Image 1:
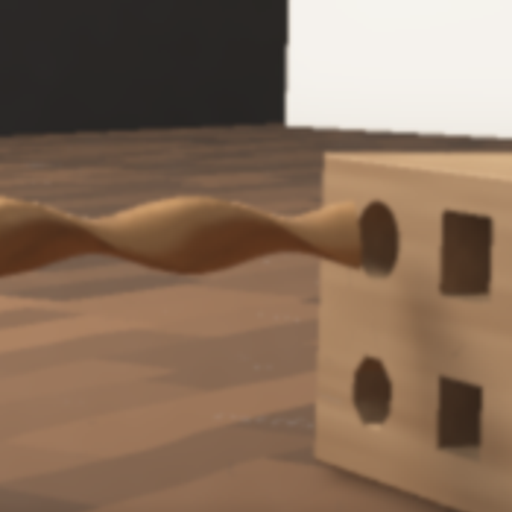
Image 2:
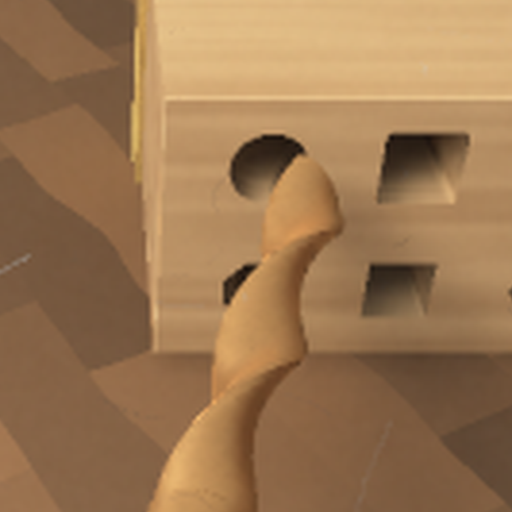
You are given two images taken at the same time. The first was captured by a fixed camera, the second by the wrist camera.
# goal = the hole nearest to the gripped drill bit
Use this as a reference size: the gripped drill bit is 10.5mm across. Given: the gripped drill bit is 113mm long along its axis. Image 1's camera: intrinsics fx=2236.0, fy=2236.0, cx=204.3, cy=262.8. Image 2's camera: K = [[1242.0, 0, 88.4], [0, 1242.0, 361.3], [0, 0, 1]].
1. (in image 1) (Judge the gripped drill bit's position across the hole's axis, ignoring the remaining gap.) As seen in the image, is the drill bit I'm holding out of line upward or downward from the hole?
upward
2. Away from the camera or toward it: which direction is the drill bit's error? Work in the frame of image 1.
Toward the camera.
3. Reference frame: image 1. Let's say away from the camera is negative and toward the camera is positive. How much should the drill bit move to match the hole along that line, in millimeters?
-5 mm
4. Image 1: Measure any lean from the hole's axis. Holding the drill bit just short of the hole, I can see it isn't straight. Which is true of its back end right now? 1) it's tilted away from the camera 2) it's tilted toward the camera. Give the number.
1
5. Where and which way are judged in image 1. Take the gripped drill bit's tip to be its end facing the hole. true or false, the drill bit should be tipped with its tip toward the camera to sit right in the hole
false
